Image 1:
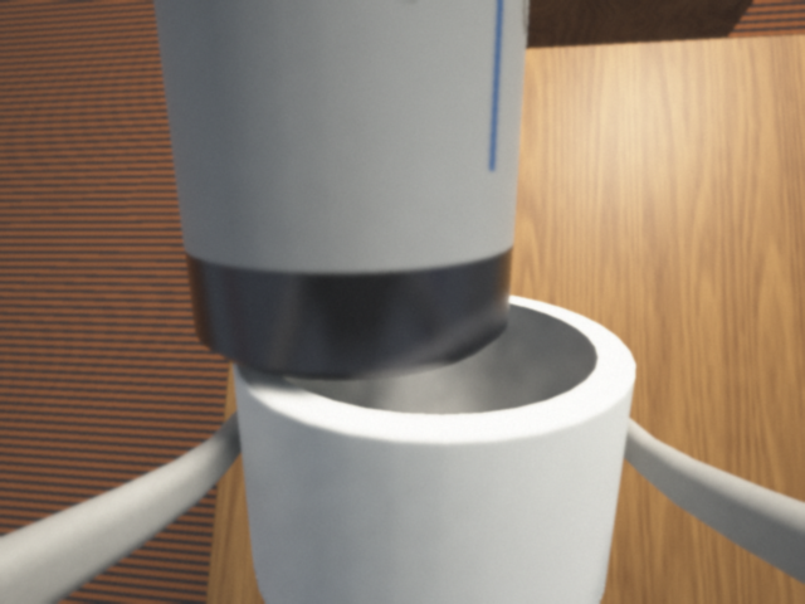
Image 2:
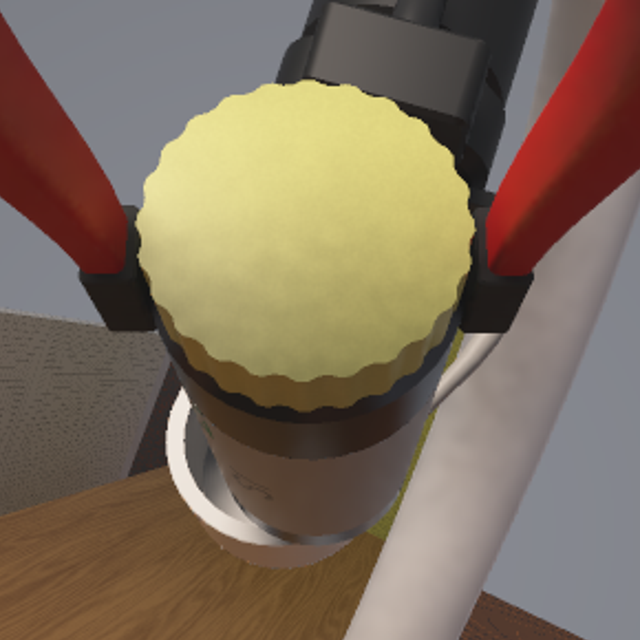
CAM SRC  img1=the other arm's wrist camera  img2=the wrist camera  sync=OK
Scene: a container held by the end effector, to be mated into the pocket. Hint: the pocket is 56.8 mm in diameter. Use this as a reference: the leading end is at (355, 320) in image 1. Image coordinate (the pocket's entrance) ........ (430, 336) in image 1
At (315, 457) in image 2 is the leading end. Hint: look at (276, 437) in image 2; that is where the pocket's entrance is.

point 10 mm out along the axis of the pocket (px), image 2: (274, 426)
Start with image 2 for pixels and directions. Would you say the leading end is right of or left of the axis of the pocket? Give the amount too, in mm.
11.0 mm right
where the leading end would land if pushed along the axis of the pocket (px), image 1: (356, 330)
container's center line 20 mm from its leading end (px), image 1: (352, 211)
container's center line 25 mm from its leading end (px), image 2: (314, 429)
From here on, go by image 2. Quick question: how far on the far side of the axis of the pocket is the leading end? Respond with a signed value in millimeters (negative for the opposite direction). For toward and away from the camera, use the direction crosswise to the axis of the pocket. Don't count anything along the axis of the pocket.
-8.5
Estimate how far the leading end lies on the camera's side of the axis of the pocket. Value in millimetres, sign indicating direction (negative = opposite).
8.5
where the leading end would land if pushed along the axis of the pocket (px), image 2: (315, 459)
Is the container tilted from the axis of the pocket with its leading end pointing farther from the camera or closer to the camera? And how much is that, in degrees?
0 degrees
